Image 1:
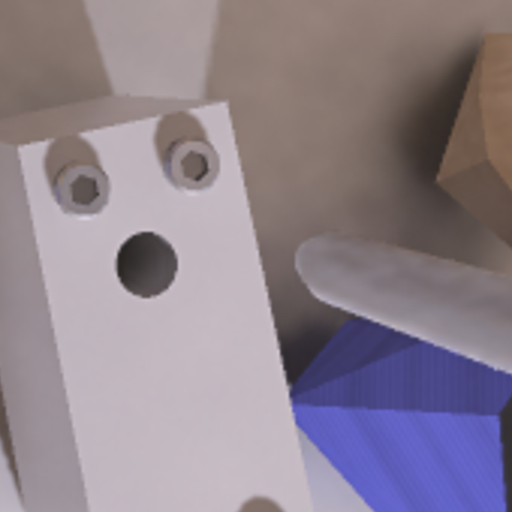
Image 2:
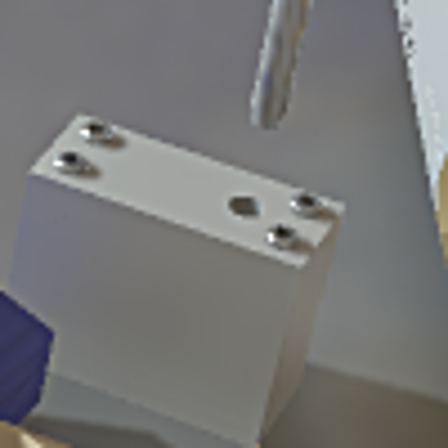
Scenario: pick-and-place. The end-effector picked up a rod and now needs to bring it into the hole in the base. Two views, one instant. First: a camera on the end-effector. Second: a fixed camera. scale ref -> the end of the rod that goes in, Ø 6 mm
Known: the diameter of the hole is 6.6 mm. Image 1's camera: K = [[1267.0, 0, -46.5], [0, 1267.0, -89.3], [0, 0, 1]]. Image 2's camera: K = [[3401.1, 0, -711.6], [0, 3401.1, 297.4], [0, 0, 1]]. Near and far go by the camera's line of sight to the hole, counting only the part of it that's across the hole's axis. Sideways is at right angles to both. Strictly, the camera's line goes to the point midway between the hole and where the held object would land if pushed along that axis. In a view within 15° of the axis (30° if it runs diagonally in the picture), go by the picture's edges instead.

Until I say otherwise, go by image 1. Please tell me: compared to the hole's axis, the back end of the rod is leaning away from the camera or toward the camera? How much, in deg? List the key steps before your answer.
If it were straight, the rod would be seen about 26° from end-on
It's seen about 28° from end-on
Its back end leans 28 - 26 = 2° away from the camera, so its tip points toward the camera
=> Away, 2 degrees

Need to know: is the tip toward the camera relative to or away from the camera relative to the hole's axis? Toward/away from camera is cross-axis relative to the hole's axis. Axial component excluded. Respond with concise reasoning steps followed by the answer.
Image 1: tip at (315, 261), hole at (146, 264)
Image 2: tip at (265, 123), hole at (246, 206)
Let g be the gap along the axis, d the offset away from image 1's camera, and s the offset downward in image 1
s ≈ -6.0 mm
In image 1 it looks 12.9 mm out along the axis: 0.34 g + 0.94 d + 0.06 s = 12.9
In image 2 it looks 14.6 mm out along the axis: 0.84 g - 0.38 d + 0.39 s = 14.6
Solving: g = 22.8 mm, d = 5.9 mm
=> Away
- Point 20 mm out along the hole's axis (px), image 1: (219, 298)
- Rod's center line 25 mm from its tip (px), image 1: (491, 317)
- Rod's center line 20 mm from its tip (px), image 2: (287, 23)
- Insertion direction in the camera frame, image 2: [-0.03, 0.81, 0.59]
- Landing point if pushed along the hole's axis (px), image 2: (239, 232)
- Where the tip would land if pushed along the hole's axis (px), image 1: (217, 228)

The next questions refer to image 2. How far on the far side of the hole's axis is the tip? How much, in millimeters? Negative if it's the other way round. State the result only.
-8.4

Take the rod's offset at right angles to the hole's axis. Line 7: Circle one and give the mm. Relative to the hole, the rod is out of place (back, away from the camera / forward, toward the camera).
Forward, toward the camera, 8.4 mm
